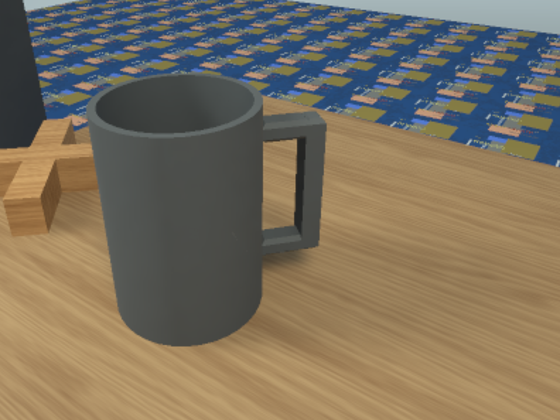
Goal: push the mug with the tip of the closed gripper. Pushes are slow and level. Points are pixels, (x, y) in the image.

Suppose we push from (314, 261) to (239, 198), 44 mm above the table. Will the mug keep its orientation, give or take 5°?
No.
